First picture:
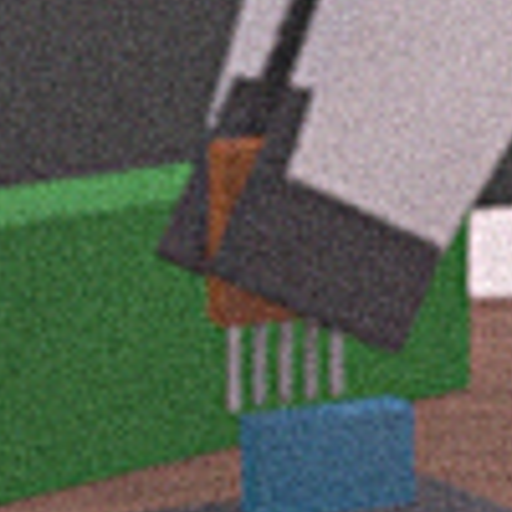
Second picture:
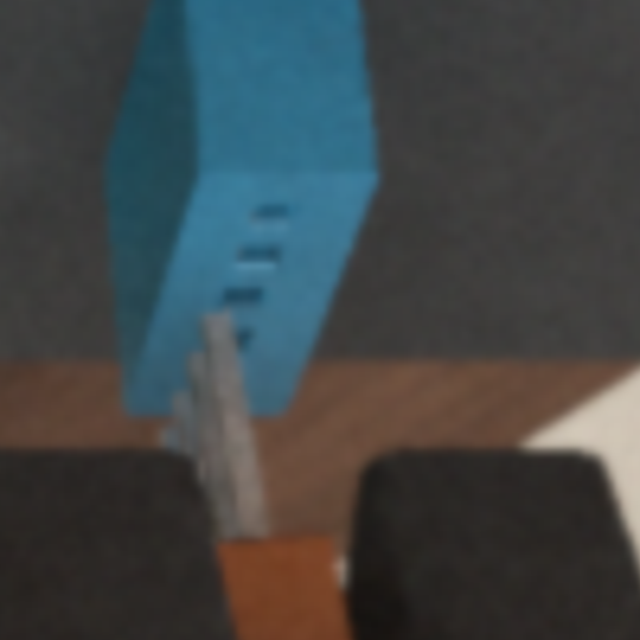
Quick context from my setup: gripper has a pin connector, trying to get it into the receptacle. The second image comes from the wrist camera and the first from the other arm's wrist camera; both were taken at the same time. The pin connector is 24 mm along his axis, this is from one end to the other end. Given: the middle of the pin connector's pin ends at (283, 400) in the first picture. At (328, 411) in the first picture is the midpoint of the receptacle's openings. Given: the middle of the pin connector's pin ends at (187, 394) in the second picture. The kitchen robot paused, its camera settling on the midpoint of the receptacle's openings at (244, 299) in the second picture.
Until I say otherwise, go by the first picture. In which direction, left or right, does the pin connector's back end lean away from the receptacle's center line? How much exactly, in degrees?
Right, 1°
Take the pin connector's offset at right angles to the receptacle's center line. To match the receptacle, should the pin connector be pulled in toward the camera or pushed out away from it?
Pushed out
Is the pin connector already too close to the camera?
Yes
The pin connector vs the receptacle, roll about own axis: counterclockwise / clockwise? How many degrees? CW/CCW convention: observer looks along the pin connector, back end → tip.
0°
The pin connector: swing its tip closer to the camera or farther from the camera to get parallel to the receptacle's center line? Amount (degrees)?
Closer, 5°
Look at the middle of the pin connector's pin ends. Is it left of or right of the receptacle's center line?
Left
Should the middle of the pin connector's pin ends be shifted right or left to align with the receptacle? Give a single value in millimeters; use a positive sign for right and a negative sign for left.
4
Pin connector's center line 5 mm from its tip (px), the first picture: (284, 346)
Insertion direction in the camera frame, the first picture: [0.00, 1.00, -0.01]
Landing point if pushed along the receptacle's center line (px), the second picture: (184, 360)
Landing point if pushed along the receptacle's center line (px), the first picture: (283, 413)
